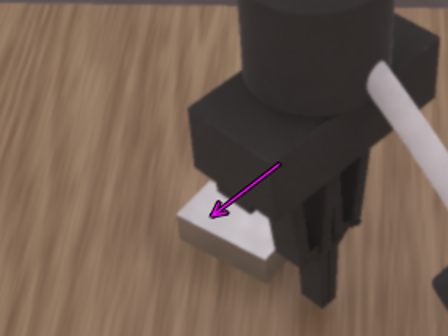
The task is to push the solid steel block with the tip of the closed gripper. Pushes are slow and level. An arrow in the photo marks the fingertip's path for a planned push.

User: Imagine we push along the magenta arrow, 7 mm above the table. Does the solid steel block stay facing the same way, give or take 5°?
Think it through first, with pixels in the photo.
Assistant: The push goes from (278, 164) to (212, 215).
In the photo, it goes mostly left.
The center of mass is at (237, 231). Projected to the push's height, it's at (238, 236).
The push's line passes above the center of mass.
Pushing left, above the center of mass, turns it counterclockwise.
Answer: No
